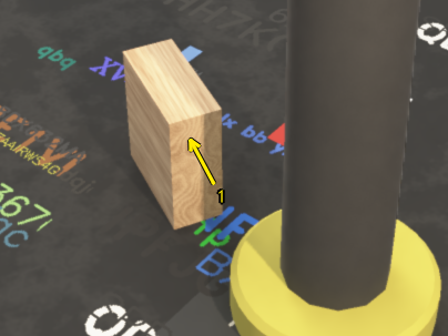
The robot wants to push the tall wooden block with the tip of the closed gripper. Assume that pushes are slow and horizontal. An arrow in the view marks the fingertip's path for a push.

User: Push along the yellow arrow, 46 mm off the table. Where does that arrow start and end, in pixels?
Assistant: From (213, 182) to (190, 140)

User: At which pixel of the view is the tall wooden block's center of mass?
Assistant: (172, 133)

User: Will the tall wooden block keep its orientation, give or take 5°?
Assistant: Yes
